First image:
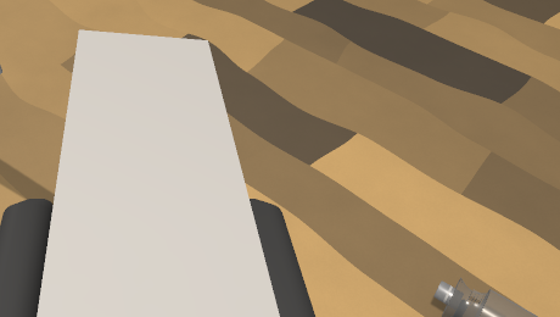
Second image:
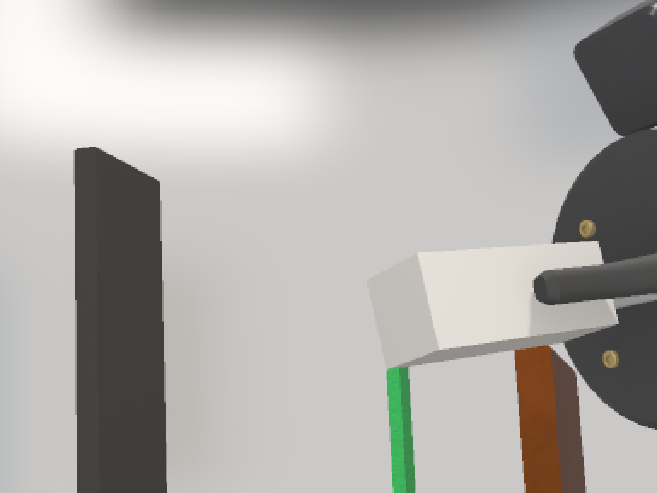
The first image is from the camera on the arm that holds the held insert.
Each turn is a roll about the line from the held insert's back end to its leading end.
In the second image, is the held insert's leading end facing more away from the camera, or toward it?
toward
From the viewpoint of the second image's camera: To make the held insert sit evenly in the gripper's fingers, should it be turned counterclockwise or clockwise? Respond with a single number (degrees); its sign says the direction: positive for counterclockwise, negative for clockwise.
-5
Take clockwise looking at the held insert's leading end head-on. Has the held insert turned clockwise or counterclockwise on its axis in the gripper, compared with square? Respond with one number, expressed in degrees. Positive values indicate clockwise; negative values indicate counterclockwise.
-5
